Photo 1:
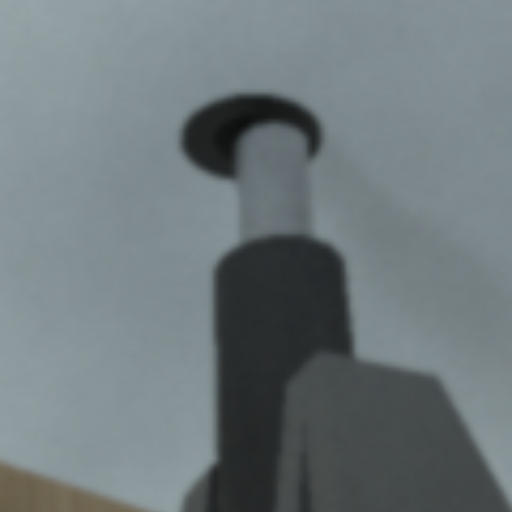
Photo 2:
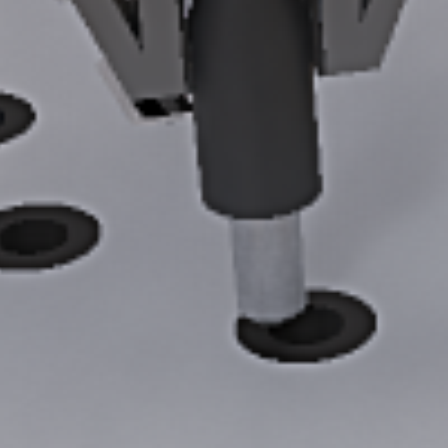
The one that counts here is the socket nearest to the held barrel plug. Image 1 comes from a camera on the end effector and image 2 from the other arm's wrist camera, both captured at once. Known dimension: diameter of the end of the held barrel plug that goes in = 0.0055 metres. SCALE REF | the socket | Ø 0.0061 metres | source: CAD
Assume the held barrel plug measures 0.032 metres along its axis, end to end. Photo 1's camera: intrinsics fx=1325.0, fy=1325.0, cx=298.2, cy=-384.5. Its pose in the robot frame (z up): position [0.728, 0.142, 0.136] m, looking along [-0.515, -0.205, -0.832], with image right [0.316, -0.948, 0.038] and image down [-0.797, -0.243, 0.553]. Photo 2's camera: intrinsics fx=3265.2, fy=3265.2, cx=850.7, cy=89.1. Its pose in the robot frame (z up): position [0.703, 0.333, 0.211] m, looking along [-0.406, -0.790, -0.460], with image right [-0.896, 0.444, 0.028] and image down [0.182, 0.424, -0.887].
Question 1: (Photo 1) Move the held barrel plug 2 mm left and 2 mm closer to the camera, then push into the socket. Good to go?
No. That move goes the wrong way. Move the held barrel plug 2 mm left and 2 mm farther from the camera. Then slide it straight in.
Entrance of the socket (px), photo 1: (251, 138)
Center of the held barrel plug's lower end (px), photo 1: (271, 137)
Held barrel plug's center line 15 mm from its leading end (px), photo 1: (283, 329)
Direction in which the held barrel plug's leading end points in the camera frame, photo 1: [-0.07, -0.55, 0.83]
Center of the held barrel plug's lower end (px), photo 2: (273, 312)
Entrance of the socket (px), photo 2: (306, 325)
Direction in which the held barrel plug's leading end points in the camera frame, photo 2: [0.00, 0.90, 0.44]
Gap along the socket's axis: 1 mm
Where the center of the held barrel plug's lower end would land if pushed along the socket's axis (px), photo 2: (273, 327)
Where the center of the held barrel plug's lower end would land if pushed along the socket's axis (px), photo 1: (270, 122)
